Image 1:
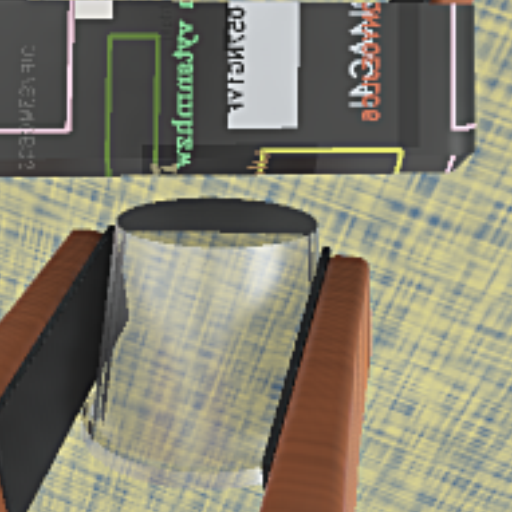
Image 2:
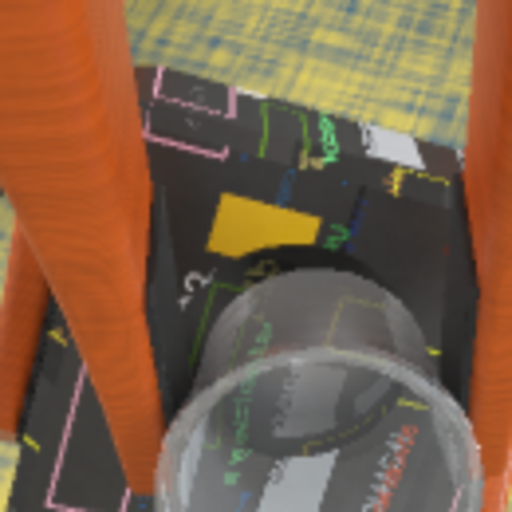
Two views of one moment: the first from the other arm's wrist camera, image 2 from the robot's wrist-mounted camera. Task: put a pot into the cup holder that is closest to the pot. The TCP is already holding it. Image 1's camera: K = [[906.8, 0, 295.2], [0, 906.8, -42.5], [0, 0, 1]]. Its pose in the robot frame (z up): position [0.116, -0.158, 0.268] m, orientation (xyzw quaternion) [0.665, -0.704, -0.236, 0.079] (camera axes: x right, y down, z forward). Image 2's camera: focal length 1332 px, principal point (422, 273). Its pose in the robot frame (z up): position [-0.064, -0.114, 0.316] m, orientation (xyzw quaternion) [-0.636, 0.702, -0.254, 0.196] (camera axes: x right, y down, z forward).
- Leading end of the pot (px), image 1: (218, 220)
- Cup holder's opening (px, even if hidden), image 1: (207, 144)
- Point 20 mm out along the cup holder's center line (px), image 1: (205, 283)
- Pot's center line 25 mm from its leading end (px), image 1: (210, 398)
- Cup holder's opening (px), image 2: (294, 354)
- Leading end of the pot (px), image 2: (316, 372)
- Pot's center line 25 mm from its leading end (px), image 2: (320, 479)
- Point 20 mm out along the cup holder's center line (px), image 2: (299, 428)
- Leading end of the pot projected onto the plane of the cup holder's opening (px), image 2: (312, 336)
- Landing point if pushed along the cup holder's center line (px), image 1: (219, 147)
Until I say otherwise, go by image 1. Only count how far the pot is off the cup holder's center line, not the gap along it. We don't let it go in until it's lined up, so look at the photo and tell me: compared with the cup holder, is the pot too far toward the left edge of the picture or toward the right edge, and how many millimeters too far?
Toward the right edge, 2 mm
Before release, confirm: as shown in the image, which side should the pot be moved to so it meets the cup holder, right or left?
Left
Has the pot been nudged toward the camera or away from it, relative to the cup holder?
Toward it
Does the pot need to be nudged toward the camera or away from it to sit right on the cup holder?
Away from it
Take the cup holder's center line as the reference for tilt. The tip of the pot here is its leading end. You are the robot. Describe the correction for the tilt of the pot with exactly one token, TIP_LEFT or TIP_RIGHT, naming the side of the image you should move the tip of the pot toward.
TIP_LEFT
